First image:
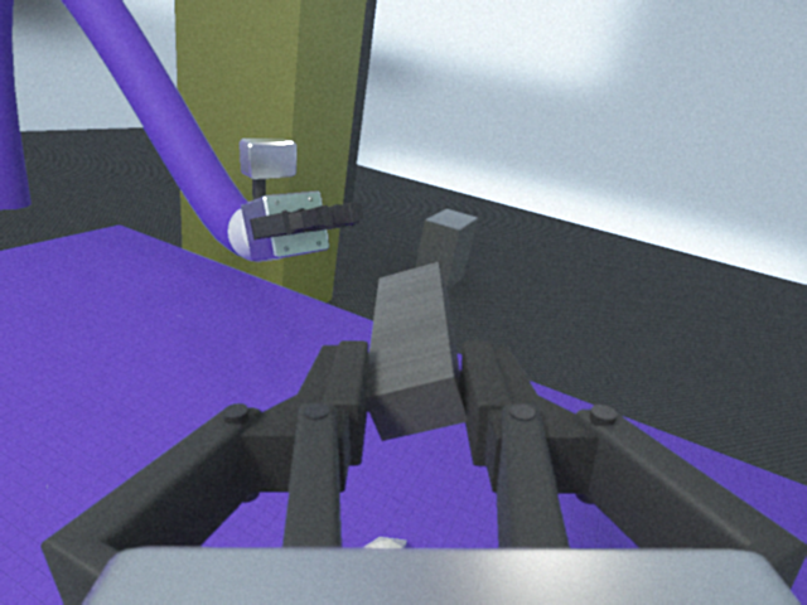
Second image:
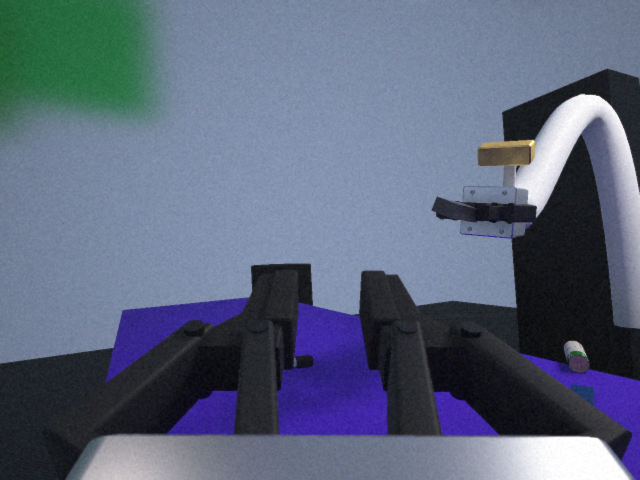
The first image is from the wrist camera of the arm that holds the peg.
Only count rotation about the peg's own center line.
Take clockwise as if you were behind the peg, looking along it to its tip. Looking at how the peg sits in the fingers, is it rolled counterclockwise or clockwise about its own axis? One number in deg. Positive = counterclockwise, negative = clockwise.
18
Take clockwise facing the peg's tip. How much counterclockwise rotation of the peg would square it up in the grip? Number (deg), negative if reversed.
18
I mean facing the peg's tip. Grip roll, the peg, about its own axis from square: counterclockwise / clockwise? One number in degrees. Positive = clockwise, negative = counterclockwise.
18
